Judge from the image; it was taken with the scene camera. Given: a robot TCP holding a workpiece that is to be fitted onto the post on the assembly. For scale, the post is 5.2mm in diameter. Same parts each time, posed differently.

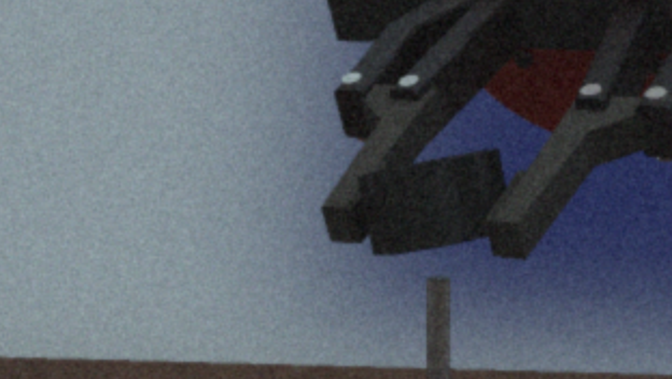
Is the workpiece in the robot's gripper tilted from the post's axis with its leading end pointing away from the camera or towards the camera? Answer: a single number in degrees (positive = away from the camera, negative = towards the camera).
-6
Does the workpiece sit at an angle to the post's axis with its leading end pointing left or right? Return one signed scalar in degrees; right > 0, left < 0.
12
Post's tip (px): [438, 277]
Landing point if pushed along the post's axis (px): [443, 277]
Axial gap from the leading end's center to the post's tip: 8 mm

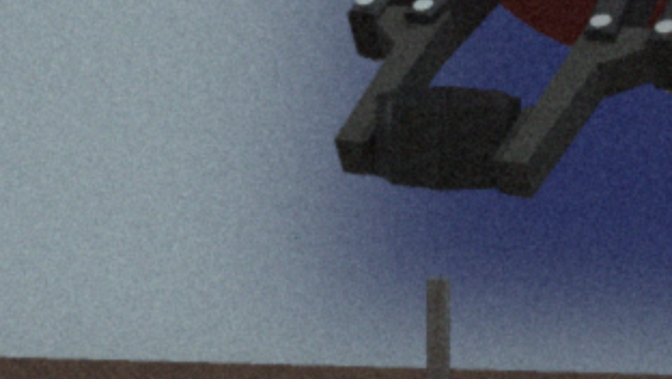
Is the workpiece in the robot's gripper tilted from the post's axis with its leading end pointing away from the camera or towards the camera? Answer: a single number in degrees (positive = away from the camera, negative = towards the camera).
3
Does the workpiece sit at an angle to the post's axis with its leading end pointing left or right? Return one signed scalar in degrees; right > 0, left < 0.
-2
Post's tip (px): [438, 277]
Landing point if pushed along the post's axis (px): [445, 274]
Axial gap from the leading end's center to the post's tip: 21 mm

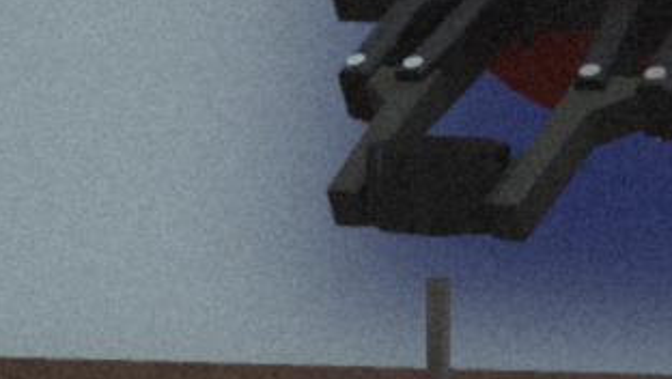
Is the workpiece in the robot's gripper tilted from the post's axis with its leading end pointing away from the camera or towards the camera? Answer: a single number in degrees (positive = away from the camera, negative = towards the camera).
0
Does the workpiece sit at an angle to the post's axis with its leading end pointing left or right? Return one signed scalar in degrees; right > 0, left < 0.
0
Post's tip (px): [438, 277]
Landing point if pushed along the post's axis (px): [438, 277]
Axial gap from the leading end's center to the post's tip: 12 mm

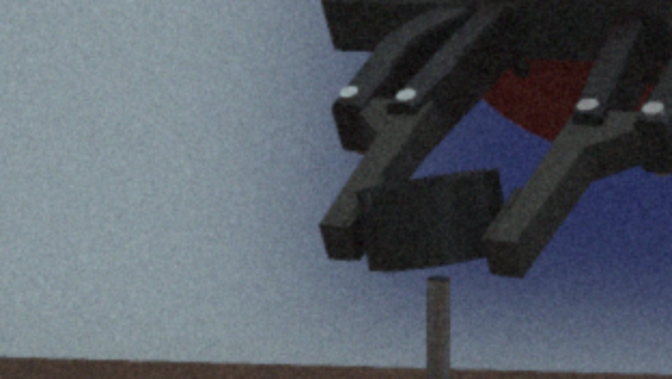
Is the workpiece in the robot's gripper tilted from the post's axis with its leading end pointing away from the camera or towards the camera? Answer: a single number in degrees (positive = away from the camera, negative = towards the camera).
-5
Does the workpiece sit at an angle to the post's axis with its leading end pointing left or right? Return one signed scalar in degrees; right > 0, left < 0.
9
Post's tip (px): [438, 277]
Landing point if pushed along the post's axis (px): [440, 279]
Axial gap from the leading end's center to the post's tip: 4 mm

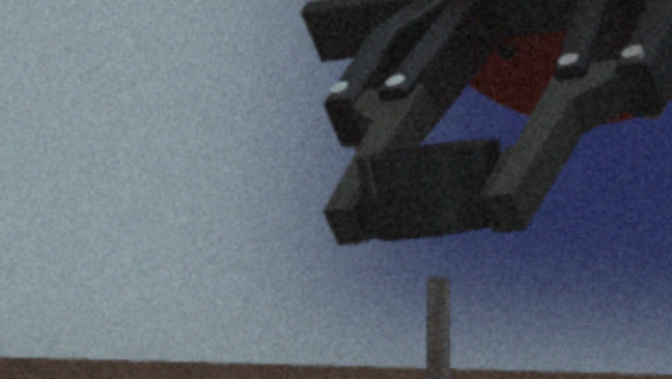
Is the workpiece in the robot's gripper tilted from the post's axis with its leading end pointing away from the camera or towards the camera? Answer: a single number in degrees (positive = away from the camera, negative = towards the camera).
-3
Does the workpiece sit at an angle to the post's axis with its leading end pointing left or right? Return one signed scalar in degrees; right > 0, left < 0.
8
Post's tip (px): [438, 277]
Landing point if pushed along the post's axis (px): [438, 277]
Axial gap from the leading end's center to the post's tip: 11 mm

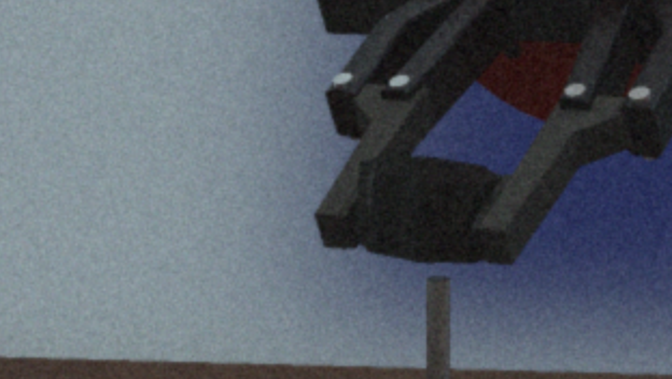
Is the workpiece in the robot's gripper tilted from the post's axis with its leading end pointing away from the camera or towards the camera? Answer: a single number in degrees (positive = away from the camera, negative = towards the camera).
2
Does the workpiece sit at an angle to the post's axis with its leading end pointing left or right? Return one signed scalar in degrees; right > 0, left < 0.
-6
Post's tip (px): [438, 277]
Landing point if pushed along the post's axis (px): [422, 272]
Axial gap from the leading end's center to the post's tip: 6 mm

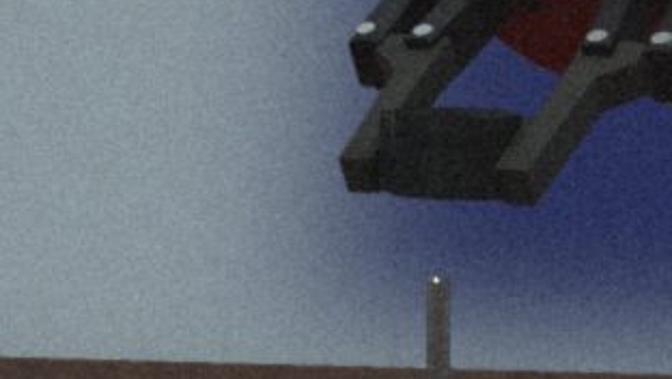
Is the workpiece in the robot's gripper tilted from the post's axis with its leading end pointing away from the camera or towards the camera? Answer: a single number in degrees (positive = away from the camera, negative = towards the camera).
-2
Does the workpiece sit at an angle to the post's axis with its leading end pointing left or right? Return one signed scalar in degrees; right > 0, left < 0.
-1
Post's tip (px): [438, 277]
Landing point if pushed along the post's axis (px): [448, 269]
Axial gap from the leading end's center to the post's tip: 17 mm
